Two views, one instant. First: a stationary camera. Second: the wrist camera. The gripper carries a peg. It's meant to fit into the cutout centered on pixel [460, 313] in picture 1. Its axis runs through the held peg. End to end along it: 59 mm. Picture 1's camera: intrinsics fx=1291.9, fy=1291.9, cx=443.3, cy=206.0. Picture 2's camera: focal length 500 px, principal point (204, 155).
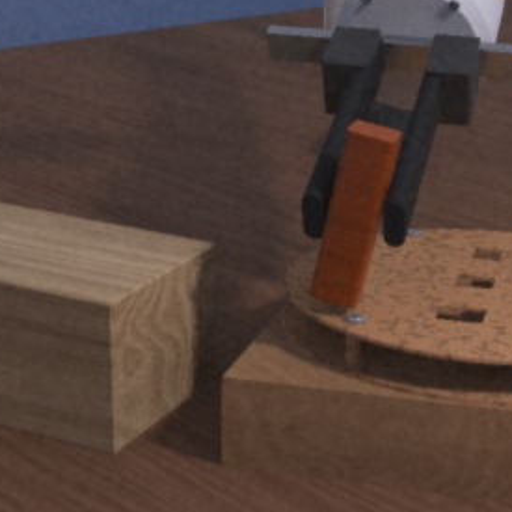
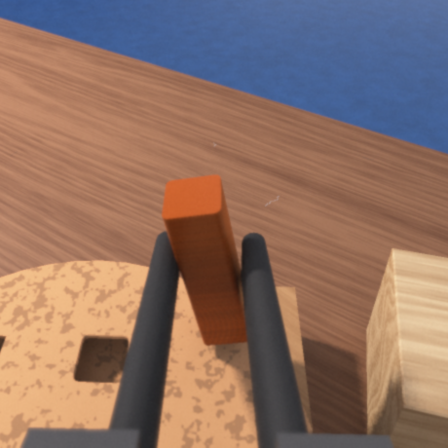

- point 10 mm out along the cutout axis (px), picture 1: (462, 285)
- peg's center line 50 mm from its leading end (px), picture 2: (198, 218)
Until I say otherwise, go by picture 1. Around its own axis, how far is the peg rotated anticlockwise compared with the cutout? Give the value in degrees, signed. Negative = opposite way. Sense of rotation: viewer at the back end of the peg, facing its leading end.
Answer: 1
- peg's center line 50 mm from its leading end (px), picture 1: (369, 156)
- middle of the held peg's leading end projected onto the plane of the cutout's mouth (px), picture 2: (225, 332)
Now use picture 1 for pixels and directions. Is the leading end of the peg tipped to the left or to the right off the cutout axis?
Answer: left
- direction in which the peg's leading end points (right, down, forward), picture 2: [0.19, 0.79, 0.58]
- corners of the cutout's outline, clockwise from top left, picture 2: (83, 335), (130, 336), (122, 382), (72, 381)
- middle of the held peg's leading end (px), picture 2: (226, 323)
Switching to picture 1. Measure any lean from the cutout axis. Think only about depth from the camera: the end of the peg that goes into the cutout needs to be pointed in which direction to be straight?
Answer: Toward the camera
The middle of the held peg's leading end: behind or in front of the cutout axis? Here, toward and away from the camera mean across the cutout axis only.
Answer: in front
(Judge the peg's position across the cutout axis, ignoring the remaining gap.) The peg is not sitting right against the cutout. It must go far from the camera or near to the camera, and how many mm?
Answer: Far from the camera, by 4.2 mm.
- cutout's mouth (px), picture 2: (102, 358)
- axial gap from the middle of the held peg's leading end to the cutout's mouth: 5.6 mm
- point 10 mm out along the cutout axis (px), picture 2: (98, 342)
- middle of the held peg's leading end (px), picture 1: (335, 294)
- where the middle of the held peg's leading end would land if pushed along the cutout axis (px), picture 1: (335, 310)
